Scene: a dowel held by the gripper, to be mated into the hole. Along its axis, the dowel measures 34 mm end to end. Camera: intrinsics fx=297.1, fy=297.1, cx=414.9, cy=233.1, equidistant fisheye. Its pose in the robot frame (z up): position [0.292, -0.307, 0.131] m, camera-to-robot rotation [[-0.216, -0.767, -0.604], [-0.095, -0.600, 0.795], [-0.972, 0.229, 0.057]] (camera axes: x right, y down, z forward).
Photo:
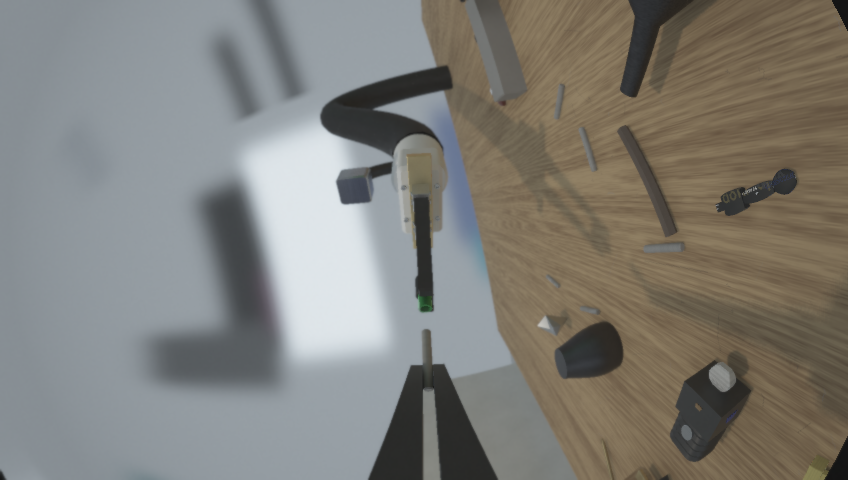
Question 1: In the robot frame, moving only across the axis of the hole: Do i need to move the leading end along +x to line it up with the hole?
No
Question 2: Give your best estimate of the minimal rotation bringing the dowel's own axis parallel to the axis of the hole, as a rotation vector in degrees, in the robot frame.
[0, 0, 0]
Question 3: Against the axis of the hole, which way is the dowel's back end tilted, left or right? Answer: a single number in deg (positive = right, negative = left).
0
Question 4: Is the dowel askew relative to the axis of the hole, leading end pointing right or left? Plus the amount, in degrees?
0°
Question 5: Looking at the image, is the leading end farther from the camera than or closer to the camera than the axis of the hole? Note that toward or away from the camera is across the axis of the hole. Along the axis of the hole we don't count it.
Closer
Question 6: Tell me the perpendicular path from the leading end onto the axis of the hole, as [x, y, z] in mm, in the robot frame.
[-6.9, 0.1, 1.1]
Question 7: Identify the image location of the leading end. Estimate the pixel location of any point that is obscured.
x=426, y=330
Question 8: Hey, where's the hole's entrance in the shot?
x=425, y=308
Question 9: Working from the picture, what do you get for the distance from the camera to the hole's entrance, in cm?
17.8 cm
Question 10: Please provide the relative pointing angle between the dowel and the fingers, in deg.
39°
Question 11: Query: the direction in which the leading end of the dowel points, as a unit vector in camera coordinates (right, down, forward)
[-0.01, -0.62, 0.79]
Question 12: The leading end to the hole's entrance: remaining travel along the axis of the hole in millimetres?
20.2 mm
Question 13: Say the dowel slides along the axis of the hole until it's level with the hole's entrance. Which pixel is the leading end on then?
x=424, y=301
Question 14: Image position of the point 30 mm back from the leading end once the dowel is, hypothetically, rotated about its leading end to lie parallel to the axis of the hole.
x=428, y=381
